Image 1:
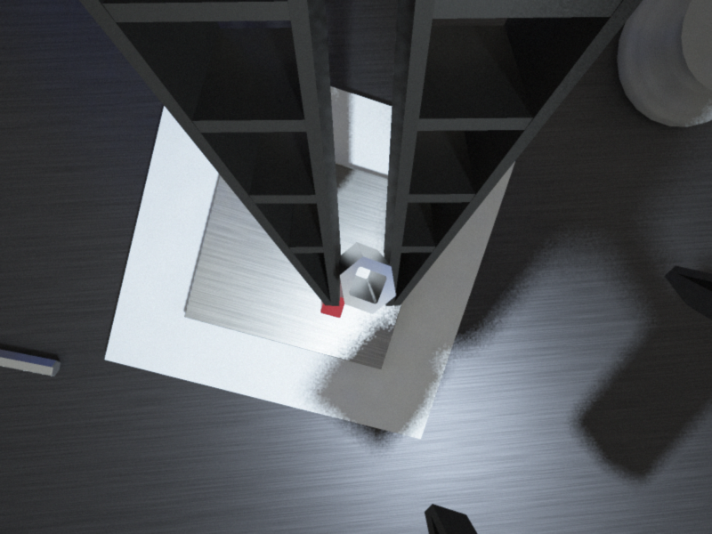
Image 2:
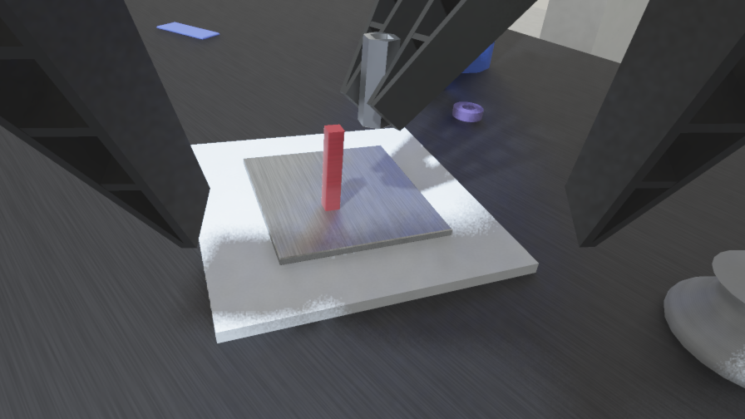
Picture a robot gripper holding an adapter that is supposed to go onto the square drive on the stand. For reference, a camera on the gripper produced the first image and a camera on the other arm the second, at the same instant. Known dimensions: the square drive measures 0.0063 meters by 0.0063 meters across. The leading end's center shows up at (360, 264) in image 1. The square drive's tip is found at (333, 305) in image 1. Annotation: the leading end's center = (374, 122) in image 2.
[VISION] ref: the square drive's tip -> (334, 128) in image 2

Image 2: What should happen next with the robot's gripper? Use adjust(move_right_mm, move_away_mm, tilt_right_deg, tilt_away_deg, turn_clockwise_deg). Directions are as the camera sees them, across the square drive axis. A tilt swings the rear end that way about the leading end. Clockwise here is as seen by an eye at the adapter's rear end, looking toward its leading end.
adjust(-15.0, -1.8, 0, -1, -4)
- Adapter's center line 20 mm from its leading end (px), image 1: (364, 276)
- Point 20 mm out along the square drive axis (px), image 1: (334, 324)
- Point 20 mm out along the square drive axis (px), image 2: (336, 76)
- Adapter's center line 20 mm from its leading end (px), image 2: (378, 70)
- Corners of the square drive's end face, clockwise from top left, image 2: (323, 125), (339, 124), (345, 131), (328, 132)
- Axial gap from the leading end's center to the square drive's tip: 3 mm
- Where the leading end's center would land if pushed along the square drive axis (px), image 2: (373, 129)
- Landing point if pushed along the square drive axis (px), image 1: (359, 262)

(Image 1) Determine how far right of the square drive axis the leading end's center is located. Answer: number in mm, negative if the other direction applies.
8
